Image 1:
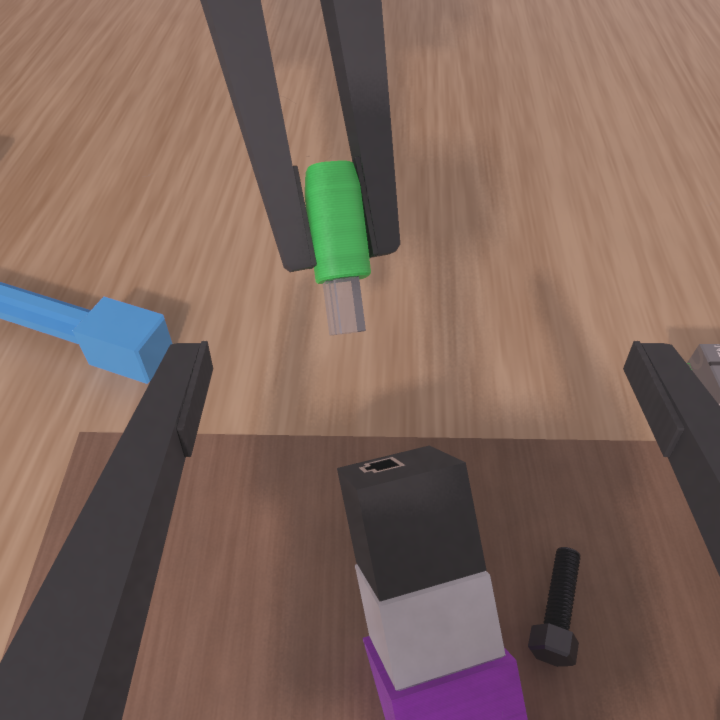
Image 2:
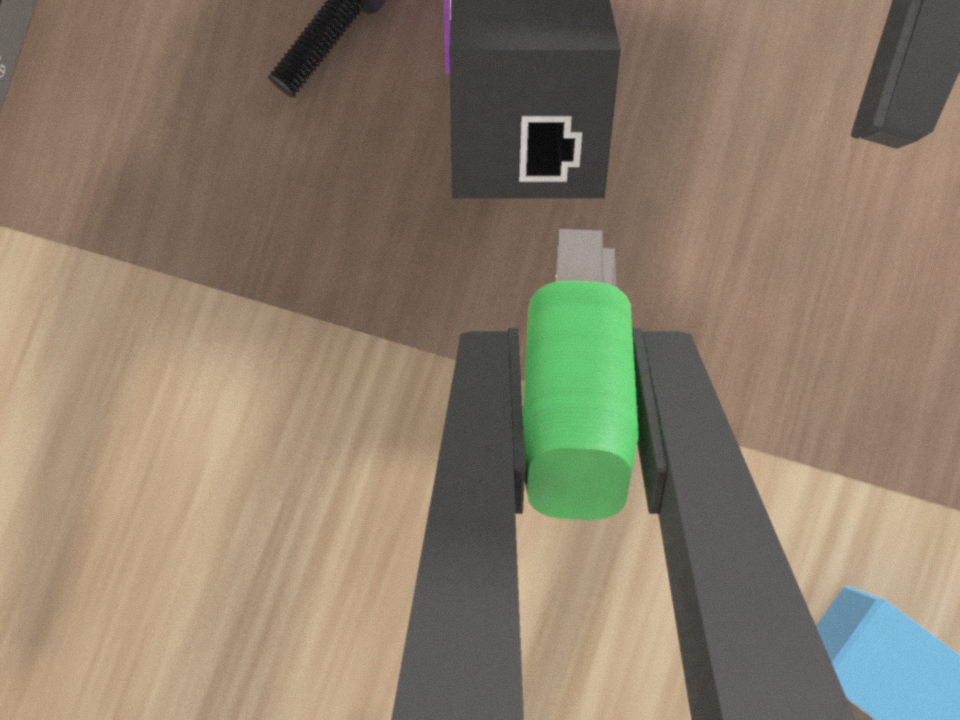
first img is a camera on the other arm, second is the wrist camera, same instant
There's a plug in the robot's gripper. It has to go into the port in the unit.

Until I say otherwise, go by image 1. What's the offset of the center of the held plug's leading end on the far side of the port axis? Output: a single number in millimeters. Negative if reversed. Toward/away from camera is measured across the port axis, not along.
-5.4
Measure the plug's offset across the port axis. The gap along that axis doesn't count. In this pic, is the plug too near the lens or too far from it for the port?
Too near
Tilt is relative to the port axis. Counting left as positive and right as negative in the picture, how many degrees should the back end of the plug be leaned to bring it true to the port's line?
4°
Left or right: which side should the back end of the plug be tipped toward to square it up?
Left
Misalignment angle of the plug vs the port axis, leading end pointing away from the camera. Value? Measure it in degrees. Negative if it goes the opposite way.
-1
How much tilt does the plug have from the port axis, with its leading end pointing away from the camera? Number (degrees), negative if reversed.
-1
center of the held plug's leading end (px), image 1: (350,333)
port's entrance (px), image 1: (383,464)
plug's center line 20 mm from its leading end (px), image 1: (340,261)
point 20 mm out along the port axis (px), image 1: (370,397)
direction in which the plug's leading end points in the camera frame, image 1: [0.13, 0.99, 0.04]
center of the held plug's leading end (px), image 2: (578,258)
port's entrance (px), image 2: (544,149)
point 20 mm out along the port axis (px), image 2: (550,211)
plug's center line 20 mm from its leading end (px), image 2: (578,345)
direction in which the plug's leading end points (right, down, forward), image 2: [0.07, -0.69, 0.72]
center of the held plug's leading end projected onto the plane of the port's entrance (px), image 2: (562,126)
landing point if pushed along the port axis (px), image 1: (377,470)
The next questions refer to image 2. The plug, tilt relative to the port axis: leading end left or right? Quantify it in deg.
4° right
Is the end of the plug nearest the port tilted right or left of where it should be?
right
